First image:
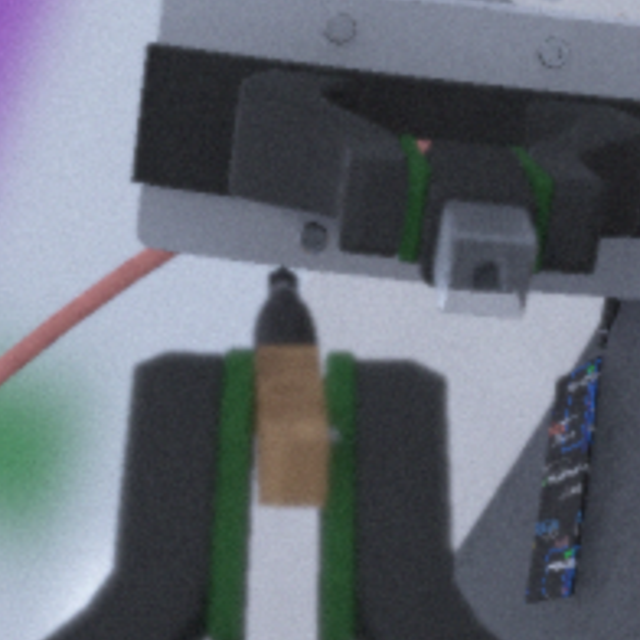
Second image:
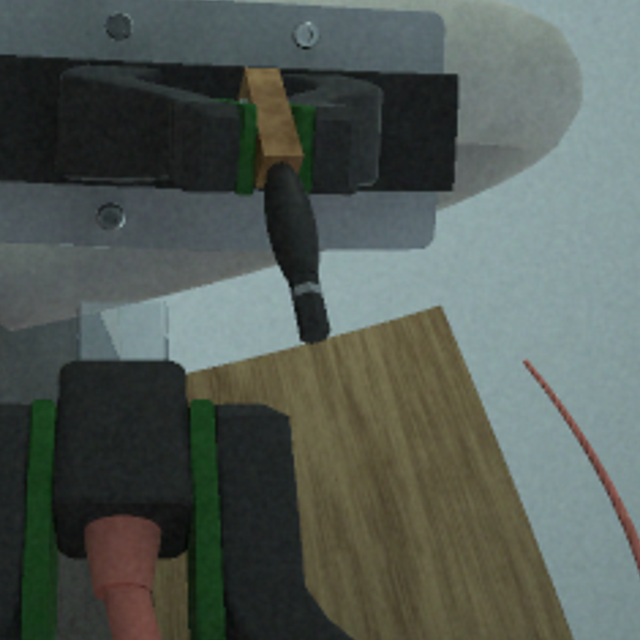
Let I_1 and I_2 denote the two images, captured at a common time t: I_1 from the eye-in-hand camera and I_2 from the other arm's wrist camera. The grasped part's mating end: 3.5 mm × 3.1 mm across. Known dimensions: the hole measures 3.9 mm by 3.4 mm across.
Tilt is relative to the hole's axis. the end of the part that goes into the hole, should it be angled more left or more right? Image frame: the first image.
right
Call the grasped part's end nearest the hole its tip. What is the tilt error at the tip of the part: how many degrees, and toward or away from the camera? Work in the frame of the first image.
7.0° away from the camera
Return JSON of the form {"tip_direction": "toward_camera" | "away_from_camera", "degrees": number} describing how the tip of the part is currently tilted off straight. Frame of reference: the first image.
{"tip_direction": "away_from_camera", "degrees": 7.0}
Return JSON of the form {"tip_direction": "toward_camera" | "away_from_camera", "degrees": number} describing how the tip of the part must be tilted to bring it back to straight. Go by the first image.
{"tip_direction": "toward_camera", "degrees": 7.0}
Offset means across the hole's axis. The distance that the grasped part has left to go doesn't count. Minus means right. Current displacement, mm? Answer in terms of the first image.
21.0 mm
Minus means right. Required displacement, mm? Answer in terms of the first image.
-21.0 mm
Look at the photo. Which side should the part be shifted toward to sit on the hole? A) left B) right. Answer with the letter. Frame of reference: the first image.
B
